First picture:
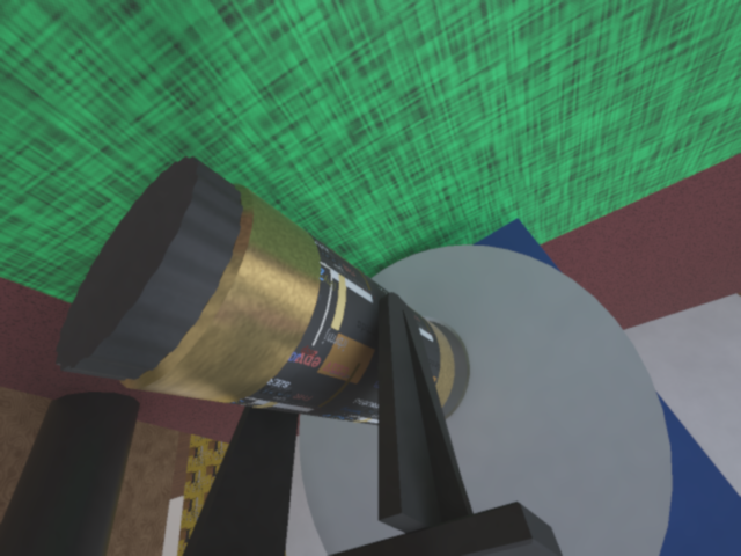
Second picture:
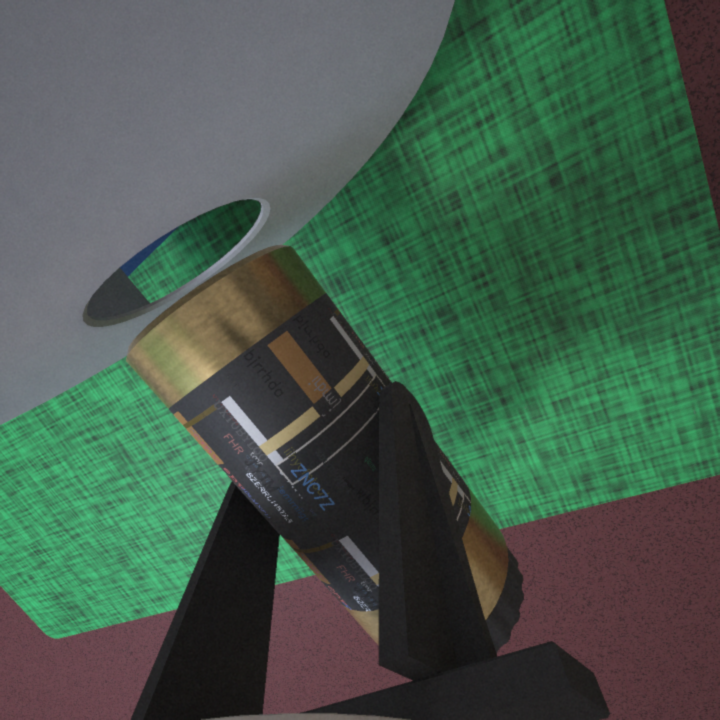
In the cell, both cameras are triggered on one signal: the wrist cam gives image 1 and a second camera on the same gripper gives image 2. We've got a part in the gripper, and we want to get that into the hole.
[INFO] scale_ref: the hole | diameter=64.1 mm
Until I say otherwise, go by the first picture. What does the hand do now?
Move the part 0.0032 m up in the image and 0.0011 m farther from the camera. Then push it straight in.
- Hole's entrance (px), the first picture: (415, 368)
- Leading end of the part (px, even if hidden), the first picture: (404, 369)
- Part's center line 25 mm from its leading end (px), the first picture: (380, 359)
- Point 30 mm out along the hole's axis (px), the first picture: (390, 357)
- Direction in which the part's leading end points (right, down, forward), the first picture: [0.56, 0.41, 0.71]
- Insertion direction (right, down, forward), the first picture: [0.57, 0.41, 0.71]
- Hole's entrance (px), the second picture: (186, 265)
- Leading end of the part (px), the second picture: (212, 299)
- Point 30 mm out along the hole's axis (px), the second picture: (245, 338)
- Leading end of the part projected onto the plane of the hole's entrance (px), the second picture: (183, 263)
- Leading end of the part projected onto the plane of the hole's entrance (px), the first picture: (415, 374)
